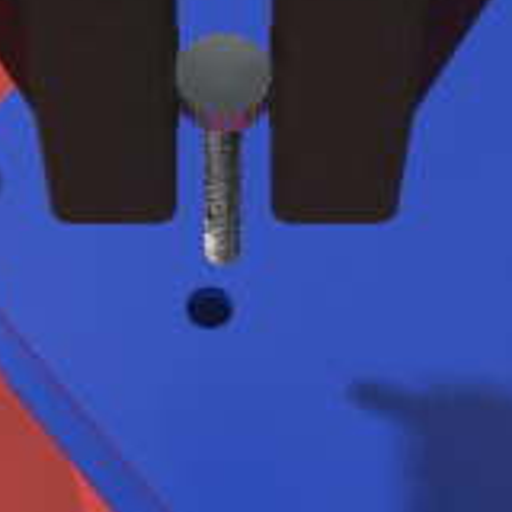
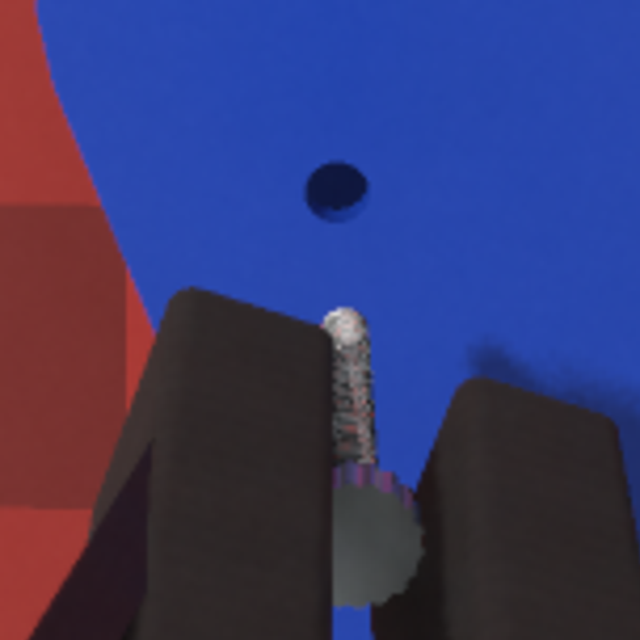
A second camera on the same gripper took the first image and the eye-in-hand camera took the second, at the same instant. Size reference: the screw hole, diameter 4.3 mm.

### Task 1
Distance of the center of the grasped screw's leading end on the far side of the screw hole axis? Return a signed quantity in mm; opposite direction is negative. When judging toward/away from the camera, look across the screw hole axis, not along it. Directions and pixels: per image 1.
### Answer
-2.6
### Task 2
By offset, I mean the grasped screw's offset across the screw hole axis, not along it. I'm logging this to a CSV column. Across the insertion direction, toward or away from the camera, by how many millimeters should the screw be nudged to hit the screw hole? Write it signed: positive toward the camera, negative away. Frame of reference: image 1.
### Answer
-2.6
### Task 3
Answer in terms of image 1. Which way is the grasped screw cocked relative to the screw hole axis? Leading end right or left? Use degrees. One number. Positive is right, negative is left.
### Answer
0.0
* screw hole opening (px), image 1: (209, 307)
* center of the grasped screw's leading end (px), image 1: (222, 251)
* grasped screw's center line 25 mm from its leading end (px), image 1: (223, 84)
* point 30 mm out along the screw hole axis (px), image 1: (208, 130)
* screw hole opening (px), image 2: (337, 192)
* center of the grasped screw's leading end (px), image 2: (345, 329)
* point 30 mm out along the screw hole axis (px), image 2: (345, 395)
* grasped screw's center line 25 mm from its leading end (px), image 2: (354, 533)
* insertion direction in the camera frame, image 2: [-0.02, -0.25, 0.97]
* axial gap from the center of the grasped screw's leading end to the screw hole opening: 15.3 mm
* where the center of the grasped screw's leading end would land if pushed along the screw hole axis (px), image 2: (340, 231)
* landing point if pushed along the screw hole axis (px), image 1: (222, 333)
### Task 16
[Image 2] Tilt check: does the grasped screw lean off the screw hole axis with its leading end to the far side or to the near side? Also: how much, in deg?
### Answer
0.0 degrees
